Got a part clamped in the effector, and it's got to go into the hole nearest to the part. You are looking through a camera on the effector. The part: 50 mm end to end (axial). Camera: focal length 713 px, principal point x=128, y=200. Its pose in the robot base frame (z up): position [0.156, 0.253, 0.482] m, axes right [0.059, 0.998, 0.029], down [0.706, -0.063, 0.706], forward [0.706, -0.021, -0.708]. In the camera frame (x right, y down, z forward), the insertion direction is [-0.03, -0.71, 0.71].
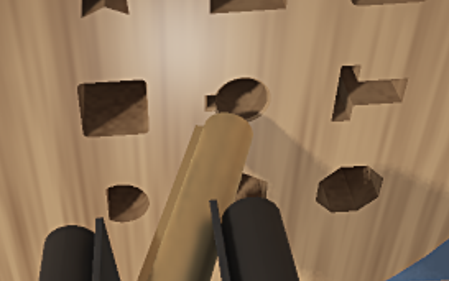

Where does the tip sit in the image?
x=228, y=132
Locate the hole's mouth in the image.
x=241, y=101
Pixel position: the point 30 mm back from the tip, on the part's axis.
x=181, y=273
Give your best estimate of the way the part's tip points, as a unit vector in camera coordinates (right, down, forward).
[0.31, -0.72, 0.62]
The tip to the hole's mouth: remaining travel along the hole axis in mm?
3.3 mm
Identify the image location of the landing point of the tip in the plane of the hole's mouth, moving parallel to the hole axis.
x=225, y=119
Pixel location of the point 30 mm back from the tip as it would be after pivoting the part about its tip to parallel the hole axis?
x=256, y=272
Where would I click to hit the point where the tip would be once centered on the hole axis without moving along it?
x=244, y=113
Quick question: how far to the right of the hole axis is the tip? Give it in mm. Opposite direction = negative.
-3.2
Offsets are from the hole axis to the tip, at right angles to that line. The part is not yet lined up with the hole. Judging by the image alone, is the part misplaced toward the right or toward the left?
Toward the left
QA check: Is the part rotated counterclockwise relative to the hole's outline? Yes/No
Yes
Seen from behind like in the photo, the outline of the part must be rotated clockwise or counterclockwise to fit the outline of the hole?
clockwise
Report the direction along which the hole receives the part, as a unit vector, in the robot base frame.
[0.00, 0.00, -1.00]
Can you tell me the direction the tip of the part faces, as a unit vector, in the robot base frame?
[-0.05, 0.34, -0.94]
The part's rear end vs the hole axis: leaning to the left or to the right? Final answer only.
Left
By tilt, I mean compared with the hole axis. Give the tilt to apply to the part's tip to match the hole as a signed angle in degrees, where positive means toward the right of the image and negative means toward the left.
-20°
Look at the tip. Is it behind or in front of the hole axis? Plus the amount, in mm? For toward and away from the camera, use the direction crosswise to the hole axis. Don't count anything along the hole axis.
Behind, 3.1 mm
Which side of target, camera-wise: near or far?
Far.
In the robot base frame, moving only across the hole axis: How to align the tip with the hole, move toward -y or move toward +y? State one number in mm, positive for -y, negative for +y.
-2.5
